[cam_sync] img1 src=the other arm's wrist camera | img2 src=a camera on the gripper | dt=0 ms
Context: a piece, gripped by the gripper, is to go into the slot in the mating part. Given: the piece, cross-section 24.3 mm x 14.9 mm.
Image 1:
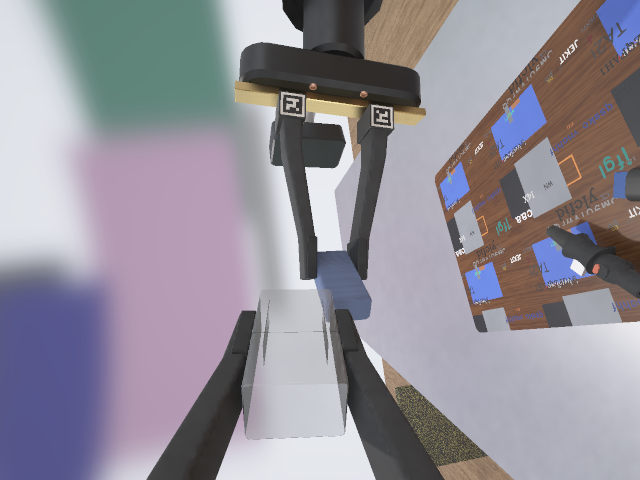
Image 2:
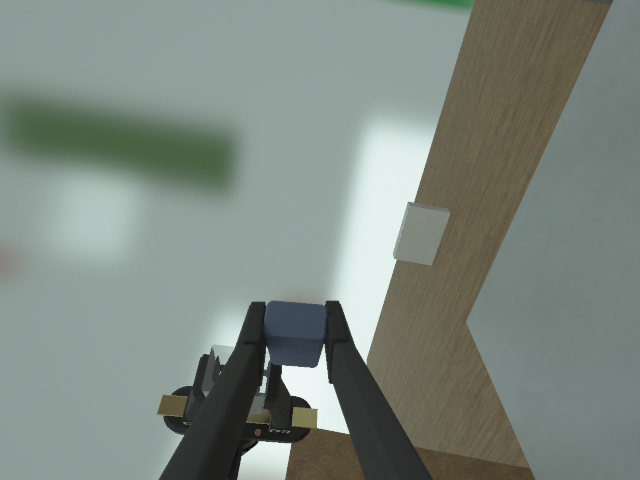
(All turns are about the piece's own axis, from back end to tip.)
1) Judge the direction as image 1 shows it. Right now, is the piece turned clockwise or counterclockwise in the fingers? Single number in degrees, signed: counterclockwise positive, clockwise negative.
6
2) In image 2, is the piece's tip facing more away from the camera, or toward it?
Away
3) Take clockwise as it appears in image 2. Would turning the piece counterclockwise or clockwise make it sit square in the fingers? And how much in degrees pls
Counterclockwise, 6 degrees
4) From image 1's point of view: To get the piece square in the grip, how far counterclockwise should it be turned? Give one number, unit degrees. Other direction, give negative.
-6
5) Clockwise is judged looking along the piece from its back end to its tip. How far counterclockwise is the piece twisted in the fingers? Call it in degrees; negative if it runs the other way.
-6
